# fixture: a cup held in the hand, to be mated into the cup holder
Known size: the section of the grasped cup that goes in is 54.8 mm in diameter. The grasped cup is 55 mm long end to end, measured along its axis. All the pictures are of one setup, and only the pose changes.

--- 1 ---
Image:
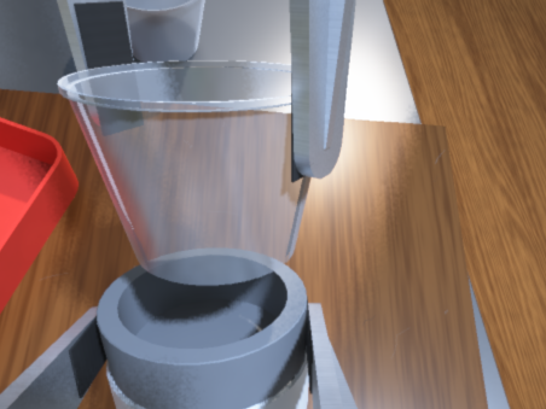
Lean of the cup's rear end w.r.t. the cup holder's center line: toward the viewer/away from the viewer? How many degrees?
1° away
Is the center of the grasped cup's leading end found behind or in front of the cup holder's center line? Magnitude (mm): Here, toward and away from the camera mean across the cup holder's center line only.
7 mm behind
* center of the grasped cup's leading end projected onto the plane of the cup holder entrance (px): (220, 283)

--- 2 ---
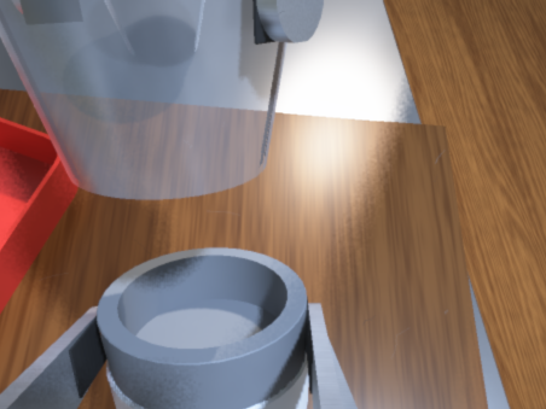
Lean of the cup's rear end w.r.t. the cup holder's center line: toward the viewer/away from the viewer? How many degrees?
0°
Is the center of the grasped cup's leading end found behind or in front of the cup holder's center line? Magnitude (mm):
6 mm in front
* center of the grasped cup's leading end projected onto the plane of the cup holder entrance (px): (191, 305)

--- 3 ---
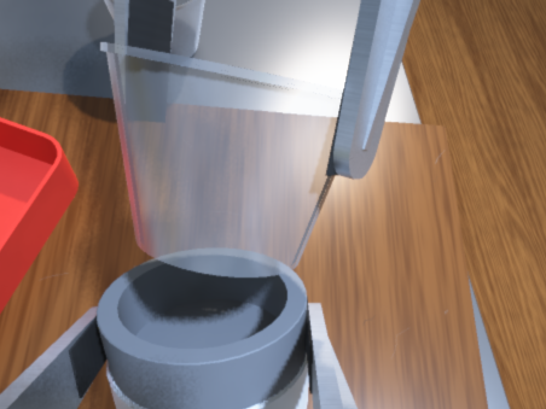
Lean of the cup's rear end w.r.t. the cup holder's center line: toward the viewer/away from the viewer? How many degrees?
8° away
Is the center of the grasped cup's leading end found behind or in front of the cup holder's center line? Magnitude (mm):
1 mm behind
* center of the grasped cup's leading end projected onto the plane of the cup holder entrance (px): (224, 291)

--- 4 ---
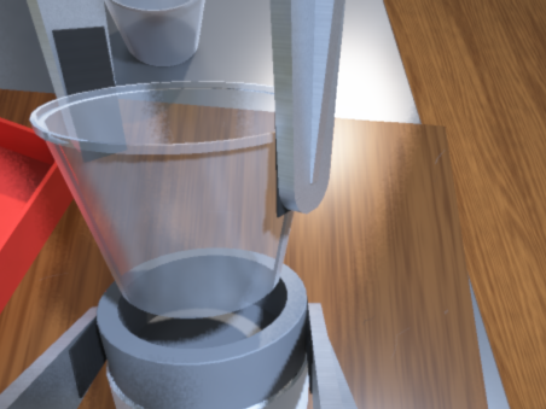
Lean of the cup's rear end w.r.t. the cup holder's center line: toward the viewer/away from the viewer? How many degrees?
0°
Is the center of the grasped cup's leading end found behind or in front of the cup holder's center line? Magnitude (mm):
0 mm
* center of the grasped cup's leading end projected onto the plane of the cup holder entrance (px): (204, 295)

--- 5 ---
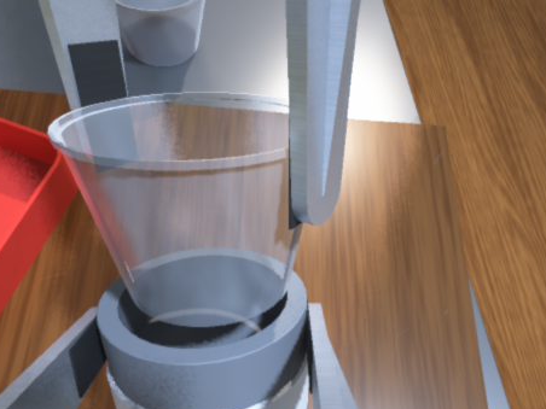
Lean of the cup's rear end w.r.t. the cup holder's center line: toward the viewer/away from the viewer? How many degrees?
0°
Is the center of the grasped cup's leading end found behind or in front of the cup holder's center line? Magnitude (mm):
0 mm
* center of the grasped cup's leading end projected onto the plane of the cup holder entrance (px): (213, 294)

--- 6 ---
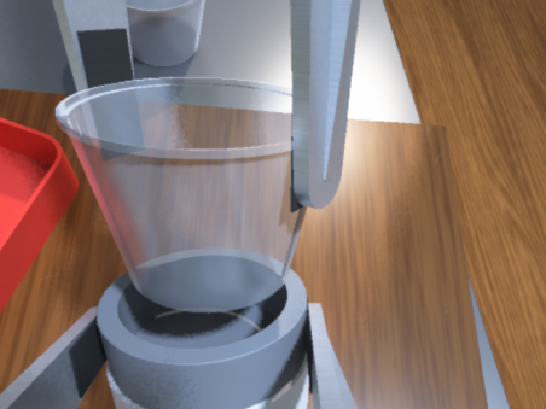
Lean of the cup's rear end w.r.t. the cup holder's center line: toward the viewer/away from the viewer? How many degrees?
2° toward
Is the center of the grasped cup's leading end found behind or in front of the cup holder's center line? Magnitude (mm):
4 mm behind
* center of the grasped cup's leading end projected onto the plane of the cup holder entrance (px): (214, 287)

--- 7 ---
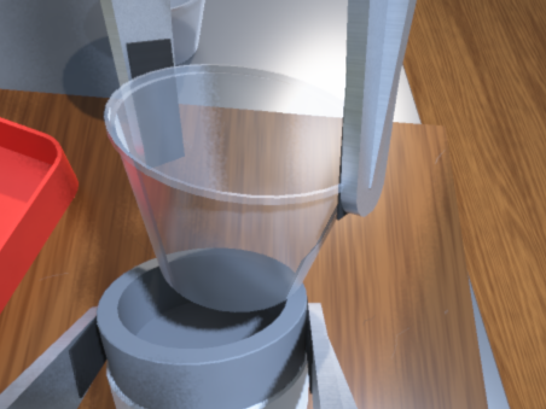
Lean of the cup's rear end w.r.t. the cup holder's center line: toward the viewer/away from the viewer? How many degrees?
14° toward
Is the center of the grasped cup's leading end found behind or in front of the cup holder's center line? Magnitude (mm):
13 mm behind
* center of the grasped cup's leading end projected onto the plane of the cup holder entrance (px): (235, 274)

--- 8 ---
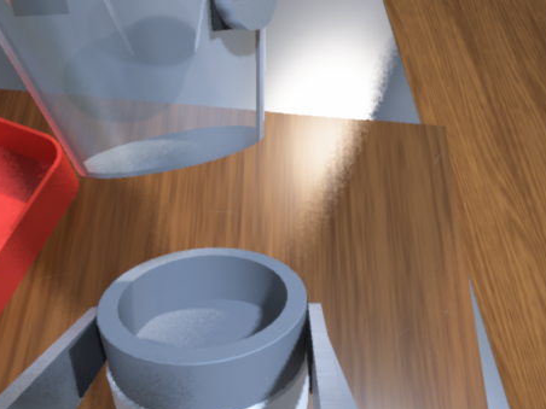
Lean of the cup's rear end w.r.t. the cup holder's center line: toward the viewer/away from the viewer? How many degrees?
6° away
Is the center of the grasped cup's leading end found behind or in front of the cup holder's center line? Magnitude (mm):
1 mm behind
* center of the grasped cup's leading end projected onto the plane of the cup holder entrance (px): (192, 294)
